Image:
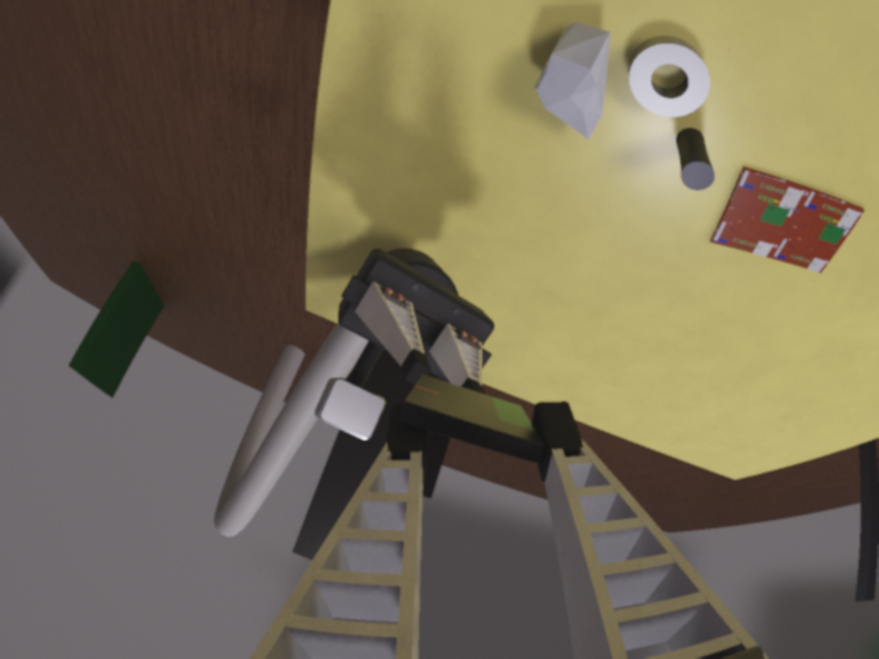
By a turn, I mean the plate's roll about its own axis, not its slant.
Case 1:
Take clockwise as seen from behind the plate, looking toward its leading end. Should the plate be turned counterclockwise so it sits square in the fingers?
yes
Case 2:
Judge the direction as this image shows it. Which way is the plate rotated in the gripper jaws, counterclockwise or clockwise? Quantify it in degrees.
18° clockwise
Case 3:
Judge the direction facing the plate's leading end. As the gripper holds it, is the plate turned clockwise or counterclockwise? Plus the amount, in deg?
18° counterclockwise
